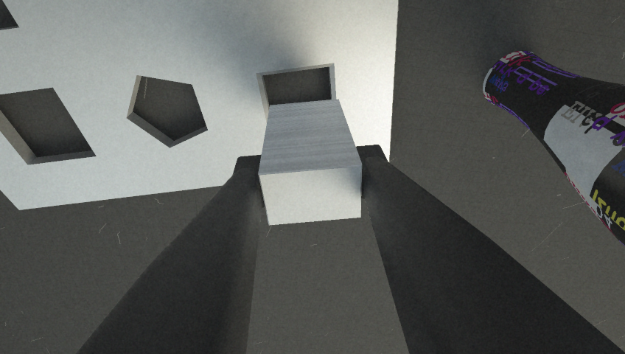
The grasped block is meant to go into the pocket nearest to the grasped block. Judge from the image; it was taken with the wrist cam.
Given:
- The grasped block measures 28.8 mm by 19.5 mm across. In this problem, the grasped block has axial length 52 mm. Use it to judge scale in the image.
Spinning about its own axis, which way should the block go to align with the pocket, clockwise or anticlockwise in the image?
It should go anticlockwise.
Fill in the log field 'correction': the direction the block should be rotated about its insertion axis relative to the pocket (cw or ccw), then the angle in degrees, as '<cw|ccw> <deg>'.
ccw 2.2
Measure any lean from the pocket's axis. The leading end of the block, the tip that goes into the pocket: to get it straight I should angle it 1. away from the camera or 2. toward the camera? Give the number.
2
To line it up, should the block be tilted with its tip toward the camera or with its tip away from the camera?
Tilt it 2.6° with its tip toward the camera.
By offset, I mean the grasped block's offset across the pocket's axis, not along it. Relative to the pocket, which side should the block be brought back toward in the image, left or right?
Left
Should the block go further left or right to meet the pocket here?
left
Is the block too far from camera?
Yes
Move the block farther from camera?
No
